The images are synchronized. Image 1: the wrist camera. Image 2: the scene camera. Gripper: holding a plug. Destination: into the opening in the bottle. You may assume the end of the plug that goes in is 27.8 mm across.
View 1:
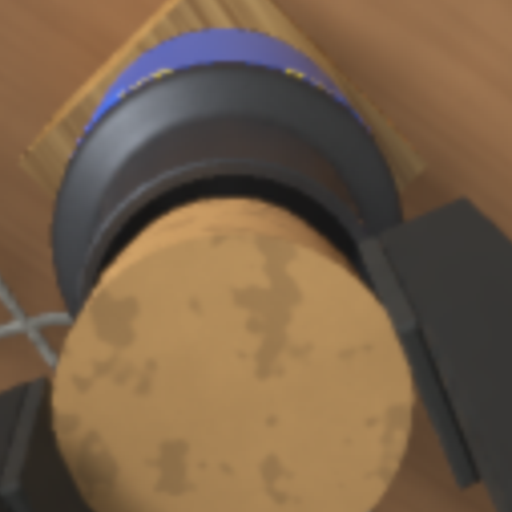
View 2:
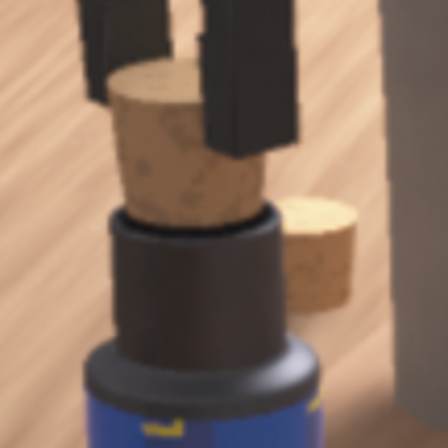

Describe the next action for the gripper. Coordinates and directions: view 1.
It's lined up and straight, so slide it straight in.
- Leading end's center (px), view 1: (229, 322)
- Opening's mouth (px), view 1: (232, 315)
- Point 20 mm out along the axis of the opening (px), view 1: (236, 384)
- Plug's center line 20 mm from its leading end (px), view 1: (232, 392)
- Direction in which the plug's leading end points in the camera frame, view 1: [0.02, -0.19, 0.98]
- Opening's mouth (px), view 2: (195, 214)
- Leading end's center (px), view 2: (193, 204)
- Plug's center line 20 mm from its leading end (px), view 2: (189, 101)
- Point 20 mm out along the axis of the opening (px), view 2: (191, 111)
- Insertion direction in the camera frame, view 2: [0.09, 0.96, 0.26]
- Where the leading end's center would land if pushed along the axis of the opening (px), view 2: (193, 213)
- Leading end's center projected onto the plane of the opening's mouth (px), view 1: (229, 317)
